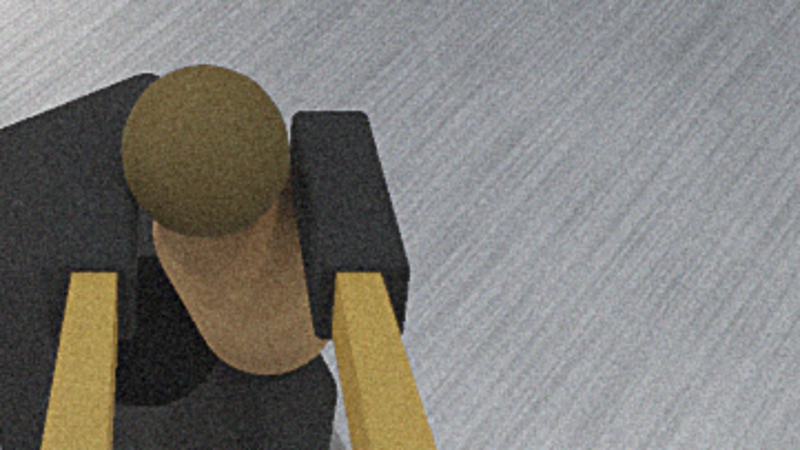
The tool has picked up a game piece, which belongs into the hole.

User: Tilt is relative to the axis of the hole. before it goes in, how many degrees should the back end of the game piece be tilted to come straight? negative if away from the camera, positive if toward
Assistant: -5°
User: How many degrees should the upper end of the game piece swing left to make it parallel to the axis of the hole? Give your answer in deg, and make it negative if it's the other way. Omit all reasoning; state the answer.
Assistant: -10
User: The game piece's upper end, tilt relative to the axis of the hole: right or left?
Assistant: Left
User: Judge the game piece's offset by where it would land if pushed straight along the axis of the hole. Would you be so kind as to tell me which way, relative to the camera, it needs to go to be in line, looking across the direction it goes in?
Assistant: Toward the camera
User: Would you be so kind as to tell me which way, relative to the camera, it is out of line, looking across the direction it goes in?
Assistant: Away from the camera
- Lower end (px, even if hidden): (267, 297)
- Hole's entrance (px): (147, 327)
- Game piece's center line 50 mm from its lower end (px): (203, 146)
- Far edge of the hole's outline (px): (148, 256)
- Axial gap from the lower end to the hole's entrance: 2.9 mm
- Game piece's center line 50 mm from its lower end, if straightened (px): (276, 106)
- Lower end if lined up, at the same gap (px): (146, 319)
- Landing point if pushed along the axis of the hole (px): (267, 306)
